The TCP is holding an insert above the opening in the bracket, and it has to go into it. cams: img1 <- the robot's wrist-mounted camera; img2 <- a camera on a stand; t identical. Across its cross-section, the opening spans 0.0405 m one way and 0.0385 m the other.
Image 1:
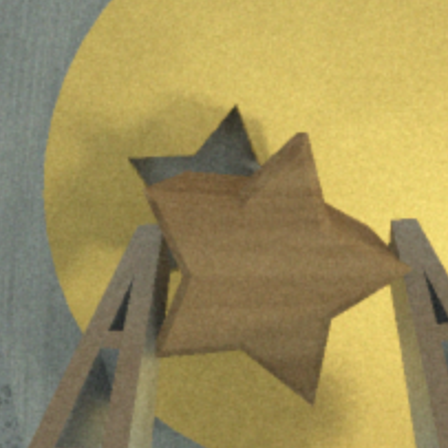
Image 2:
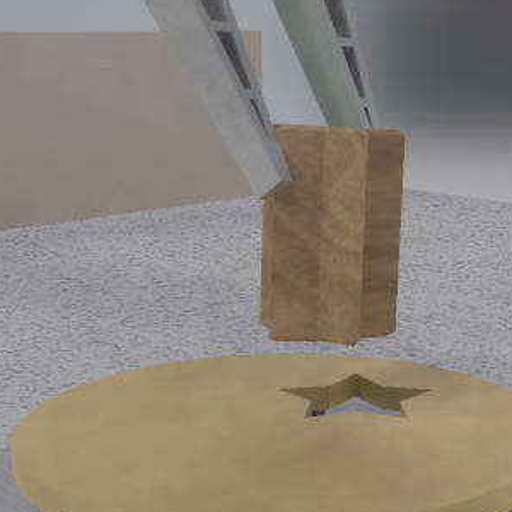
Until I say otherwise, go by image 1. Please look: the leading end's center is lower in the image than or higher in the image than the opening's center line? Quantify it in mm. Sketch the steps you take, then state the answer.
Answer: Leading end at x=268, y=227, opening at x=220, y=205
Gap along the axis ≈ 17.0 mm
Pushed straight in, it lands at x=261, y=221
Its miss has a component of 15.3 px toward the bottom of the picture
Scale that way ≈ 4.88 px/mm
Offset = 15.3 / 4.88 = 3.1 mm
Answer: 3.1 mm lower
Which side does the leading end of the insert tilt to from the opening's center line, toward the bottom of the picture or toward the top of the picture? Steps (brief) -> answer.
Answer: Leading end at x=268, y=227
50 mm back along its center line: x=264, y=274
If it were straight, that would be at x=302, y=258
The difference has a component of 16.3 px toward the bottom of the picture
At about 8.11 px/mm, that's 16.3 / 8.11 = 2.0 mm
Its rear end leans asin(2.0 / 50) = 2° that way, so its leading end points toward the top of the picture
Answer: up
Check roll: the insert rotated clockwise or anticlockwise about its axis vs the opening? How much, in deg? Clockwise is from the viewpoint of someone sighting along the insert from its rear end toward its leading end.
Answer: 8 degrees clockwise
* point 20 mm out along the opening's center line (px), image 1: x=223, y=211
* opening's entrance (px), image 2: x=355, y=396
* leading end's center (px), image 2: x=323, y=335
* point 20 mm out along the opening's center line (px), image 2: x=356, y=320
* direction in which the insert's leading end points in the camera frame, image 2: [-0.05, 0.98, 0.17]
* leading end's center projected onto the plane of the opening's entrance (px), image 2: x=323, y=401
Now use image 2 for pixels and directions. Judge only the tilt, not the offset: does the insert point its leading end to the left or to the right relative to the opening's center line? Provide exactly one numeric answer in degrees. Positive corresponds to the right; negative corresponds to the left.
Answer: -2
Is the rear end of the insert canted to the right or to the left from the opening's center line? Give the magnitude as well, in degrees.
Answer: 2 degrees right
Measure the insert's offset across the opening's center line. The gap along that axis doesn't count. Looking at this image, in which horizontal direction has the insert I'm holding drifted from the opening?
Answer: To the left.
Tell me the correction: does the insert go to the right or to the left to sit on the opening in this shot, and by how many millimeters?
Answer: To the right, 8.2 millimeters
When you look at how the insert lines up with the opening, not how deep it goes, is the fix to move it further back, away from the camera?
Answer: Yes
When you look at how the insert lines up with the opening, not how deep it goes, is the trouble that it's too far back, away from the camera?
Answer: No
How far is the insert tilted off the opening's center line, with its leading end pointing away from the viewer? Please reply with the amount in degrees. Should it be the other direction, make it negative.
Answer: -5
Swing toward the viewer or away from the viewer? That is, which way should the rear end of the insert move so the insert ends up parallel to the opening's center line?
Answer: toward
